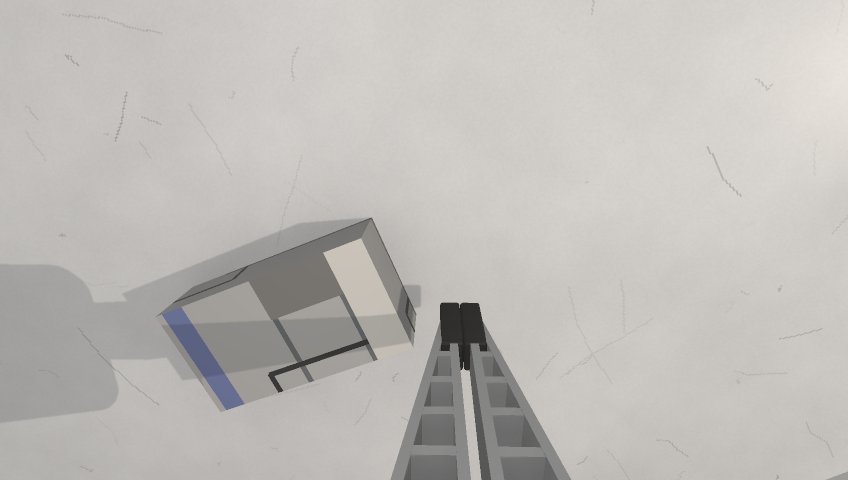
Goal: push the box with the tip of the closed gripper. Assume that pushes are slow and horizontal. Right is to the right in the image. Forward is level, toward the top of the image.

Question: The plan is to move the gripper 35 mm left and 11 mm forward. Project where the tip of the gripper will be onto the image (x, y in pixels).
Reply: [351, 282]

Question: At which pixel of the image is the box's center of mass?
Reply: [295, 315]

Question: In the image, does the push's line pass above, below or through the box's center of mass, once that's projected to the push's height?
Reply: Above it

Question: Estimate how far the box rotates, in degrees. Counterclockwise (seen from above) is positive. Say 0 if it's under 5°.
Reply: 14
